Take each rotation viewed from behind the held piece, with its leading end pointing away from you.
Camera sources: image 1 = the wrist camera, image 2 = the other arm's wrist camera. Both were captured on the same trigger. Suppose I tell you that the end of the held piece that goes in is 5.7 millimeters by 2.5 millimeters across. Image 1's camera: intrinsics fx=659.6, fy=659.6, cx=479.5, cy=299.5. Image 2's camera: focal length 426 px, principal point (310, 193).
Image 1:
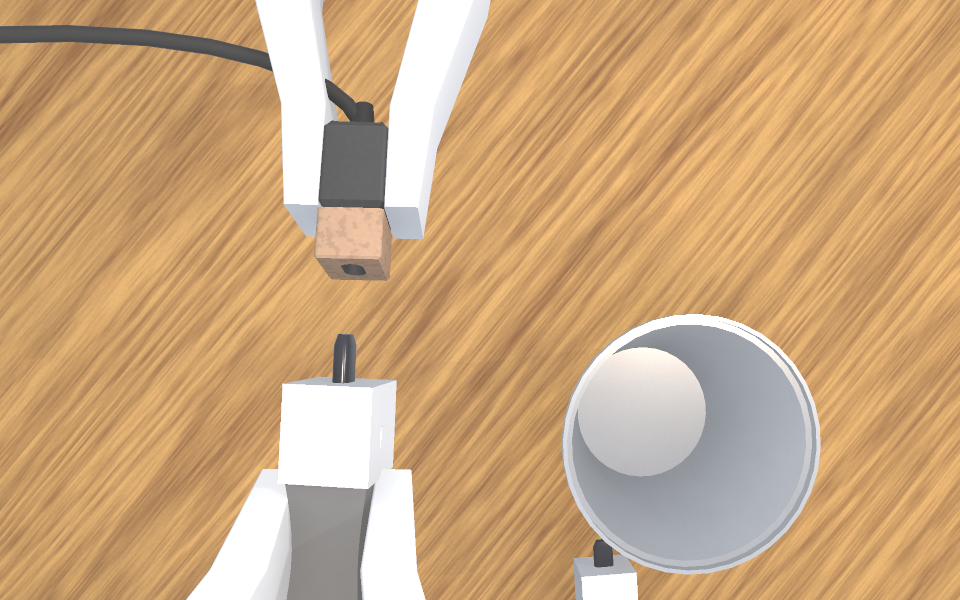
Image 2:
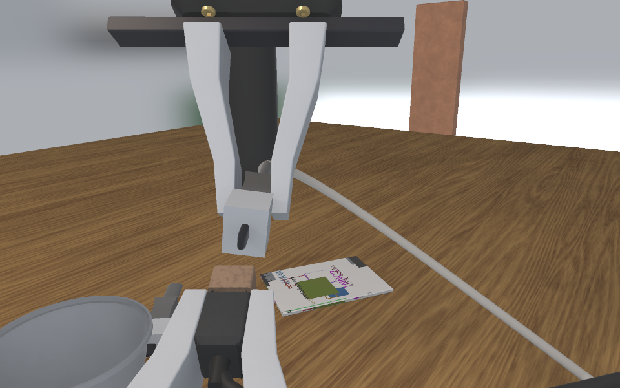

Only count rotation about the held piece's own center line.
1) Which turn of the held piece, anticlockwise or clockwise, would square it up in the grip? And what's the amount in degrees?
Clockwise, 7 degrees
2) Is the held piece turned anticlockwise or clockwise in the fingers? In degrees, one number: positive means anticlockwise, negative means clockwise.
+7
